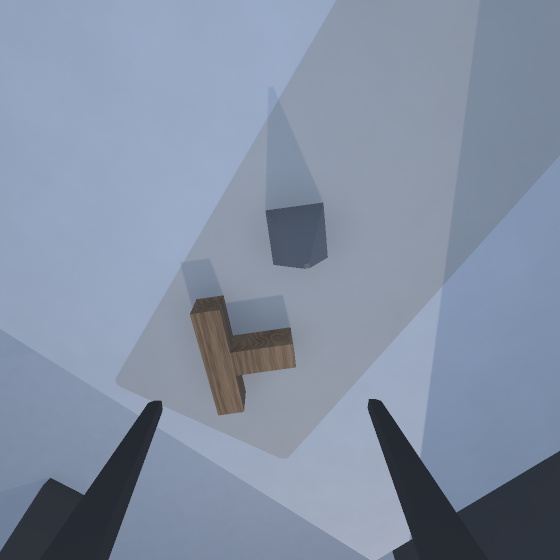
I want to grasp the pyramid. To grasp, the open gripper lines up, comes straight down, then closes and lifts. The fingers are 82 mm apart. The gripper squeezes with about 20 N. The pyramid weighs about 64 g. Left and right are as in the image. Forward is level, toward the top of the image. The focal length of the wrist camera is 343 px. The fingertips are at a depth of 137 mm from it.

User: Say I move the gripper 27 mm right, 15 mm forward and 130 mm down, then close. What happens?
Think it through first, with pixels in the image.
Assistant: Open fingertips: [247, 259] and [359, 259]
Their height above the table: 56 mm
Way in: clear.
The fingers overlap it by 23 mm from their tips.
Width at the pads: 17 mm
Once gripped, the pads press on it about 20° from head-on.
Weight: about 64 g
Center of mass: [299, 241], 3 mm horizontally from the middle of where it's gripped
The pads can hold that.
Answer: It's held firmly, and lifts cleanly.

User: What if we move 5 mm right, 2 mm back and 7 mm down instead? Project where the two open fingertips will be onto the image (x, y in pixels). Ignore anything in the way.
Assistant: [178, 396] and [374, 395]

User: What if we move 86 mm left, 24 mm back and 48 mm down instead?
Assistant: [32, 379] and [185, 378]

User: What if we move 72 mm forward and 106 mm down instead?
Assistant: [196, 182] and [333, 184]

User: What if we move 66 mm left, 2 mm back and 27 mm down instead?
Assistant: [34, 370] and [212, 369]
